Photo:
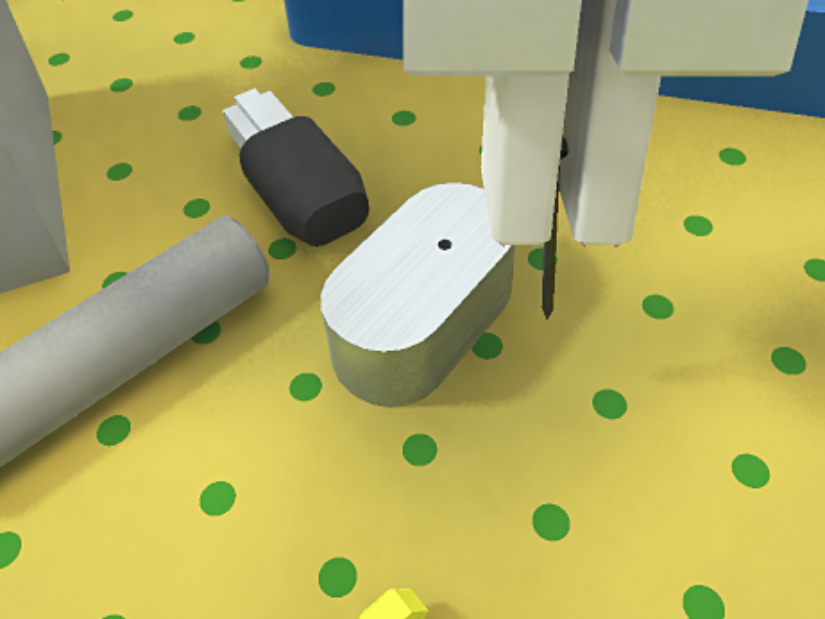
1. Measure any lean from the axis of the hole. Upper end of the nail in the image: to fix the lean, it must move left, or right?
right
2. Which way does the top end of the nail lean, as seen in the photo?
Left
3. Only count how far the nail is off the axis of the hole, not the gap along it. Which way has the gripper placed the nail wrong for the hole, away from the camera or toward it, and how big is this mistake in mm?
Toward the camera, 15 mm.
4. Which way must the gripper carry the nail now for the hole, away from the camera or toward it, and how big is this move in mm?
Away from the camera, 15 mm.
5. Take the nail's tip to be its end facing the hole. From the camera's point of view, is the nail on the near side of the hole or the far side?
The near side.
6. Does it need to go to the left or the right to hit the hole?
left
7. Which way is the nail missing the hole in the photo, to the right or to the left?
It's missing it to the right.
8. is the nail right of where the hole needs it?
yes
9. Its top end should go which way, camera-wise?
Toward the camera.
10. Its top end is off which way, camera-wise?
Away from the camera.
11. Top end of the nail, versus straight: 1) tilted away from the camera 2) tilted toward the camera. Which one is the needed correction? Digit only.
2
